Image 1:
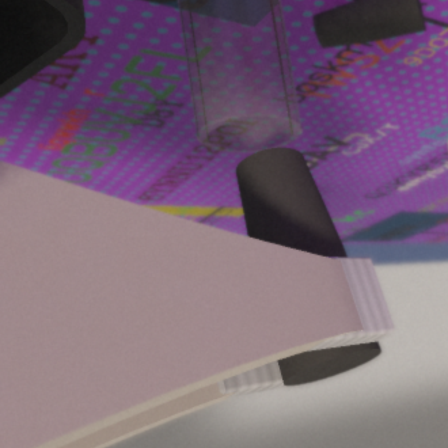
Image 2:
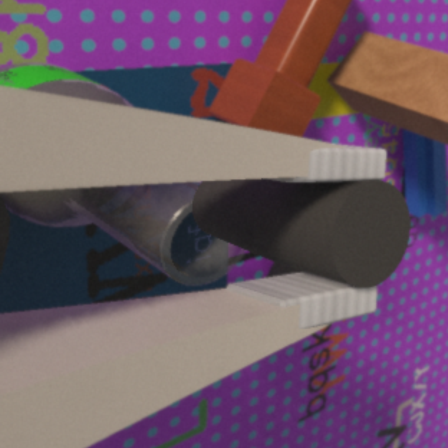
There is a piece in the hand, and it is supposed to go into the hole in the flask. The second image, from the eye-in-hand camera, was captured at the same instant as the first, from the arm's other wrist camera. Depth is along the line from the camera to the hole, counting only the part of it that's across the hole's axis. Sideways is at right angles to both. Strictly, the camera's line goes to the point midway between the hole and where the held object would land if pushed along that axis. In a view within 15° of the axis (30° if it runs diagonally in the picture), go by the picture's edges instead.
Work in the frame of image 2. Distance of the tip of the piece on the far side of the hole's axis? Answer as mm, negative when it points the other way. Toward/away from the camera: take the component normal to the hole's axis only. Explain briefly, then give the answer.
Image 2: leading end at (223, 203), hole at (209, 239)
Image 1: leading end at (270, 165), hole at (251, 135)
Let g be the gap along the axis, d the offset away from image 2's camera, and s the offset downward in image 2
s ≈ -7.4 mm
In image 2 it looks -2.1 mm out along the axis: 0.63 g + 0.77 d + 0.03 s = -2.1
In image 1 it looks 5.8 mm out along the axis: 0.93 g + 0.34 d + 0.13 s = 5.8
Solving: g = 11.6 mm, d = -12.0 mm
=> -12.0
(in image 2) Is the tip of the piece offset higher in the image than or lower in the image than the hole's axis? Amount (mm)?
7.4 mm higher
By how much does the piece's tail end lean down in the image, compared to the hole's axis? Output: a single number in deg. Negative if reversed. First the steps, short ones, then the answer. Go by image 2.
Leading end at (223, 203)
30 mm back along its center line: (327, 224)
If it were straight, that would be at (322, 259)
The difference has a component of 31.4 px up in the image
At about 5.98 px/mm, that's 31.4 / 5.98 = 5.3 mm
Its tail end leans asin(5.3 / 30) = 10° that way, so its leading end points down in the image
=> -10
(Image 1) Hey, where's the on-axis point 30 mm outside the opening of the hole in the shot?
(272, 273)
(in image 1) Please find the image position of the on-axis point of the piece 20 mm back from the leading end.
(300, 259)
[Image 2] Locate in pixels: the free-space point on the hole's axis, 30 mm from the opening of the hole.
(297, 293)
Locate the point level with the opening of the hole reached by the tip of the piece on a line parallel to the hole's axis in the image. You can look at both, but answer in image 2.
(190, 185)
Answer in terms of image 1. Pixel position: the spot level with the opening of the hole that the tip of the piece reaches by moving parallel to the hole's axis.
(261, 108)
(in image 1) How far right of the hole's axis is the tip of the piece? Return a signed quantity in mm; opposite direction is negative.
2.8
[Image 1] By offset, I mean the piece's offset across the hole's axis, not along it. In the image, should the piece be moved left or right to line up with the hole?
Left
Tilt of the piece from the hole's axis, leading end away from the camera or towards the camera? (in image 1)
Away
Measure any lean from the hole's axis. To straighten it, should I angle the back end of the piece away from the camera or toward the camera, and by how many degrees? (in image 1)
Away from the camera, 9 degrees
